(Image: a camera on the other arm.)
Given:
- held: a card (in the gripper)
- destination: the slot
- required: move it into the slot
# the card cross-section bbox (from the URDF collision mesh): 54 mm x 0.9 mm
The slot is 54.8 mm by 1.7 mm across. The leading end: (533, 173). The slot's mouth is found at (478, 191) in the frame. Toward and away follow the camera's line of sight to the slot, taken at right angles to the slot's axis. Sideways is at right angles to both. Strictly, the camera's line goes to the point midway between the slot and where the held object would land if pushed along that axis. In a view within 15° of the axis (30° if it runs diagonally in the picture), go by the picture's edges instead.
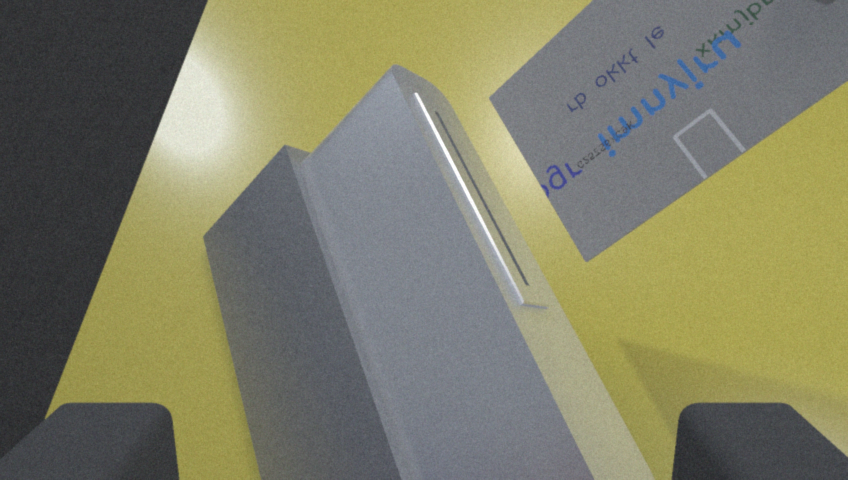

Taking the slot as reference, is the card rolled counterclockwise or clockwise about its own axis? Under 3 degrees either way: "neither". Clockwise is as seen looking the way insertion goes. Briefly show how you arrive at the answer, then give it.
Across its leading end, its midline runs from (491, 102) to (583, 257)
Matched to the slot, that would run from (491, 102) to (583, 257)
So it's rolled about 0°
Final answer: neither
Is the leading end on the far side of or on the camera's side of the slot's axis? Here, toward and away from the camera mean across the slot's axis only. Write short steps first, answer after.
Leading end at (533, 173), slot at (478, 191)
Gap along the axis ≈ 10.5 mm
Pushed straight in, it lands at (502, 199)
Its miss has a component of 13.8 px away from the camera
Scale that way ≈ 1.38 px/mm
Offset = 13.8 / 1.38 = 10.0 mm
Final answer: far side
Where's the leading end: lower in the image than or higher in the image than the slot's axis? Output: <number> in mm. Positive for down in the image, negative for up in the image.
5.5
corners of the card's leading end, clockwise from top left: (490, 101), (492, 102), (583, 257), (582, 257)
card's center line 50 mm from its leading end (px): (711, 27)
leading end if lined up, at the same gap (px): (509, 164)
